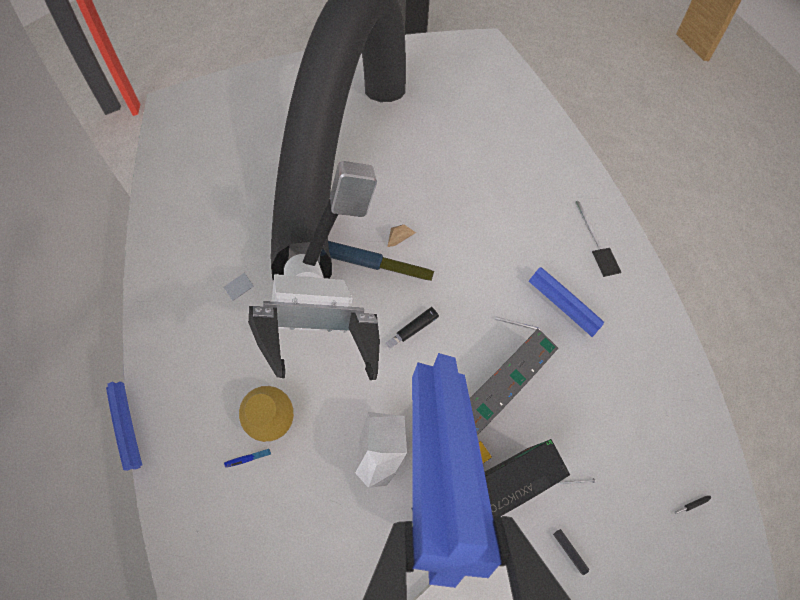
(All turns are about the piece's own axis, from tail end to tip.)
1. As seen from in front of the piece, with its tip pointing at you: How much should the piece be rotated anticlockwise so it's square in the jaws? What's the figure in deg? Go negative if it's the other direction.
-17

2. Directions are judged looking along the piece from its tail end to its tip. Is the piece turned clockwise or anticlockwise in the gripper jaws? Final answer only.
Clockwise

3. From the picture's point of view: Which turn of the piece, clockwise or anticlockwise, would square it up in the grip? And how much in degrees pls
Anticlockwise, 17°
